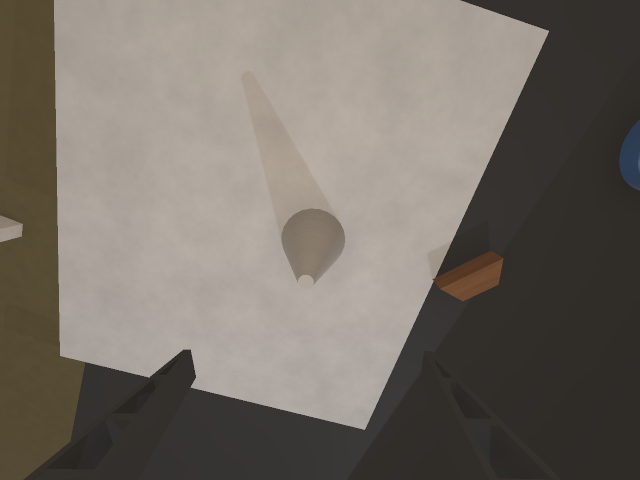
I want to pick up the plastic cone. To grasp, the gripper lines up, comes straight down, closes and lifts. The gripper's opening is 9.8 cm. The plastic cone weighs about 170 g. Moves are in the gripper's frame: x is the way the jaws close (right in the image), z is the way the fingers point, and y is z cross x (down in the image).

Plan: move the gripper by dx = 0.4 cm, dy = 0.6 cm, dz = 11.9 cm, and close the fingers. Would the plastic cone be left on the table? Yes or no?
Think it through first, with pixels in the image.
Open fingertips: [264, 266] and [379, 266]
Their height above the table: 8.6 cm
Way in: clear.
The fingers overlap it by 2.2 cm from their tips.
Width at the pads: 2.4 cm
Once gripped, the pads press on it about 15° from head-on.
Weight: about 170 g
Center of mass: [311, 249], 0.4 cm horizontally from the middle of where it's gripped
The pads can hold that.
Answer: No

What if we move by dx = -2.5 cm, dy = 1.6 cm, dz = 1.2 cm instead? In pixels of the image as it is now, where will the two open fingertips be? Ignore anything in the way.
[161, 372] and [359, 373]

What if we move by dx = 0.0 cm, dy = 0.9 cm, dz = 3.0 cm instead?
[222, 336] and [401, 337]

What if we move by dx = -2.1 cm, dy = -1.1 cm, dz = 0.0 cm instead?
[141, 342] and [374, 343]

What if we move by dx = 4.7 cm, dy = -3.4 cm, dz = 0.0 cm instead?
[298, 293] and [557, 293]
